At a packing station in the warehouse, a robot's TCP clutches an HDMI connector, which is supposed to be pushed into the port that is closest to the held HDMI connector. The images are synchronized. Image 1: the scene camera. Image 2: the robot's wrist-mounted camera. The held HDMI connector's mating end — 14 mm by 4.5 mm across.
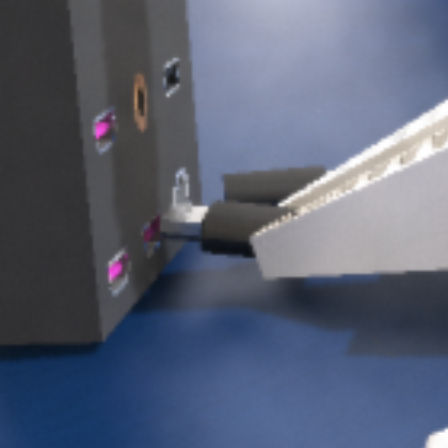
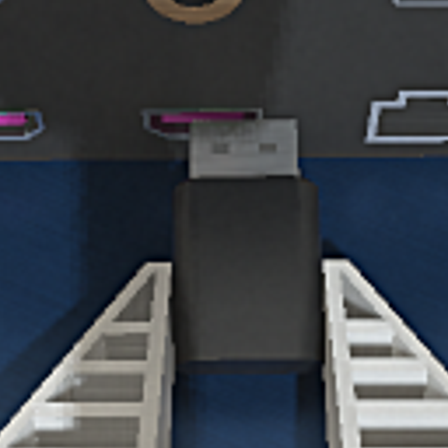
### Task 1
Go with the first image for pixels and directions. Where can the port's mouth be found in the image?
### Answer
(152, 235)
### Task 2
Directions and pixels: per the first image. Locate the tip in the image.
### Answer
(165, 221)
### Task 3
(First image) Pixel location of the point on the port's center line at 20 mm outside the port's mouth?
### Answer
(248, 231)
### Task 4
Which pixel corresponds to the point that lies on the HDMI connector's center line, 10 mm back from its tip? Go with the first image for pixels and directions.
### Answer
(212, 226)
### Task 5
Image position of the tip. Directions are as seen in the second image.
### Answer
(243, 126)
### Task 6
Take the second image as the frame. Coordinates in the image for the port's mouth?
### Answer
(202, 123)
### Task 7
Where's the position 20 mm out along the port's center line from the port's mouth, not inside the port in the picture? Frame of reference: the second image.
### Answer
(201, 252)
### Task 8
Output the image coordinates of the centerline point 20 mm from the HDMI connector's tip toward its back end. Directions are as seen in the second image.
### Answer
(246, 266)
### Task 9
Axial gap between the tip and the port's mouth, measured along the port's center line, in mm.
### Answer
1.6 mm
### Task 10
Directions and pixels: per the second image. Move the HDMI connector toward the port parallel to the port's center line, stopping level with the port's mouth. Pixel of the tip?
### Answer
(243, 117)
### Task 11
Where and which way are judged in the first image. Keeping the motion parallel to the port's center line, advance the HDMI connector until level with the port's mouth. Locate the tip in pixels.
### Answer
(157, 222)
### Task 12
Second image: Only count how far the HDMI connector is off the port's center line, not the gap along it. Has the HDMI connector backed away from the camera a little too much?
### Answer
No
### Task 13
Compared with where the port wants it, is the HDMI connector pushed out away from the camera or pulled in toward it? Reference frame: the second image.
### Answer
Pulled in
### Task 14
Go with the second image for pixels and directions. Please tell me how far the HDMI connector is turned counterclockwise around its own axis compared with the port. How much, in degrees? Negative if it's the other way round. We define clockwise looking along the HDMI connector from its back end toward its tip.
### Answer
0.0
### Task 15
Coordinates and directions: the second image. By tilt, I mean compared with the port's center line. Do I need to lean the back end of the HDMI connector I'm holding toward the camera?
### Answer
Yes.
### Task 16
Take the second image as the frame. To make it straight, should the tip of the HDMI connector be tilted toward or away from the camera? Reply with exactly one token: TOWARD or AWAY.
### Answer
AWAY
